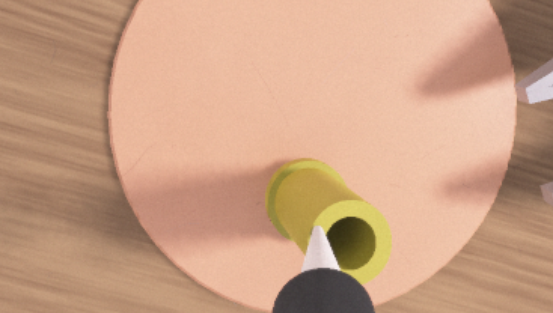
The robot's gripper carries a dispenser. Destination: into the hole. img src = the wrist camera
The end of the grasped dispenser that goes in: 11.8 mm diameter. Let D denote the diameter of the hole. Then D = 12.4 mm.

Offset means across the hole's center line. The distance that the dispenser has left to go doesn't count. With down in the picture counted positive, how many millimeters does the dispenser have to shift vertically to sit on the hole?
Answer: 3.3 mm
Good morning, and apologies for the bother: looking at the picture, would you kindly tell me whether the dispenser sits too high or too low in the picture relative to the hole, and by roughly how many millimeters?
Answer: Too high, by 3.3 mm
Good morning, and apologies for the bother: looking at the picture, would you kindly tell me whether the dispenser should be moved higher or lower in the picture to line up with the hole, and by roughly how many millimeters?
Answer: Lower, by 3.3 mm
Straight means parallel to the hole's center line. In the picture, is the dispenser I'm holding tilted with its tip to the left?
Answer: No
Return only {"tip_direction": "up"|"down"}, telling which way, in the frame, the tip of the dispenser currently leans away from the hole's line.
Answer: {"tip_direction": "up"}
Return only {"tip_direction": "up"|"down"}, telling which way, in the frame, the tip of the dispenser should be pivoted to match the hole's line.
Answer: {"tip_direction": "down"}
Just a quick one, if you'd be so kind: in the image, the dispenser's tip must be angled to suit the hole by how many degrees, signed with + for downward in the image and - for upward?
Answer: +4°
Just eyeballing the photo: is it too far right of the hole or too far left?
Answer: It's too far left.
